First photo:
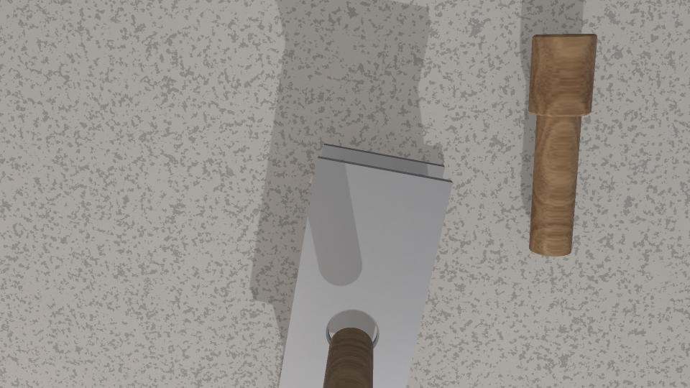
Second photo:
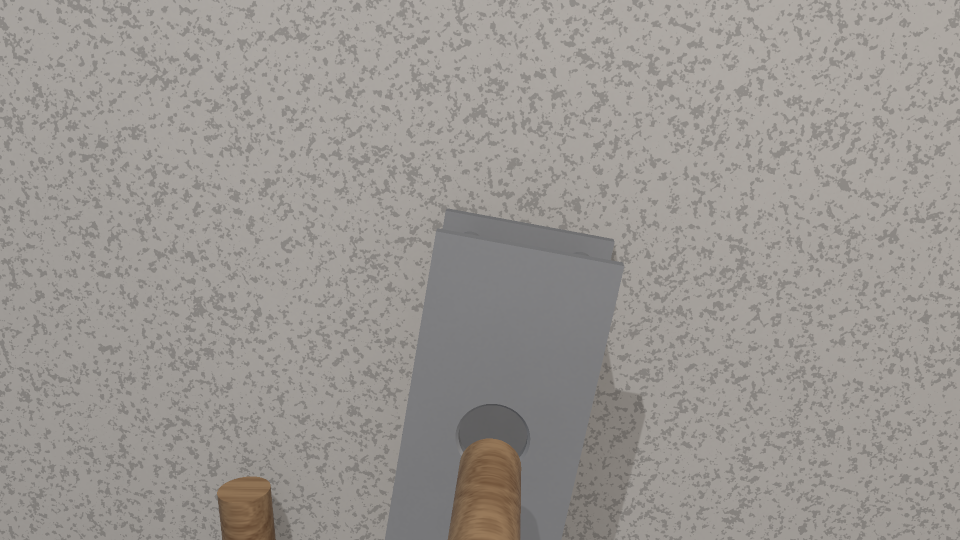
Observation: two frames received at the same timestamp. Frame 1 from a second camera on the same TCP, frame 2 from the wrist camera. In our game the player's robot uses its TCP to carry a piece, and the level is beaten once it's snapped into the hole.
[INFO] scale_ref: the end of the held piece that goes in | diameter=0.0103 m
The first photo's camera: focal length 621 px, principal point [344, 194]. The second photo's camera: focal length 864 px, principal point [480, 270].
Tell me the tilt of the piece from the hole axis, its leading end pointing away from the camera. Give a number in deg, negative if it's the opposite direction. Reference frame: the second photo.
0
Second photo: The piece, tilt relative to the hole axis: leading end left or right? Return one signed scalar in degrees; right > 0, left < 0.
0
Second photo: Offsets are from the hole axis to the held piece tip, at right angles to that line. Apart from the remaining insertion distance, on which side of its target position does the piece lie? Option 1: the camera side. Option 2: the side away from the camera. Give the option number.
2
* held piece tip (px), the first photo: [351, 347]
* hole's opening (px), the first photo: [352, 333]
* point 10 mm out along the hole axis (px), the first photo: [350, 353]
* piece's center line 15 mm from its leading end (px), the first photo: [348, 383]
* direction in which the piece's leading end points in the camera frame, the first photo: [0.05, -0.26, 0.96]
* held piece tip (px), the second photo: [490, 466]
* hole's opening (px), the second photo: [492, 438]
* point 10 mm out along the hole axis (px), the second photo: [490, 465]
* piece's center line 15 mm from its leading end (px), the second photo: [486, 514]
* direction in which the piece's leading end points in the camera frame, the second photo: [0.05, -0.26, 0.96]
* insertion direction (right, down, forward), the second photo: [0.06, -0.27, 0.96]
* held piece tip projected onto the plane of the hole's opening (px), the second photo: [492, 442]
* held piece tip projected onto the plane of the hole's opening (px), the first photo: [352, 330]
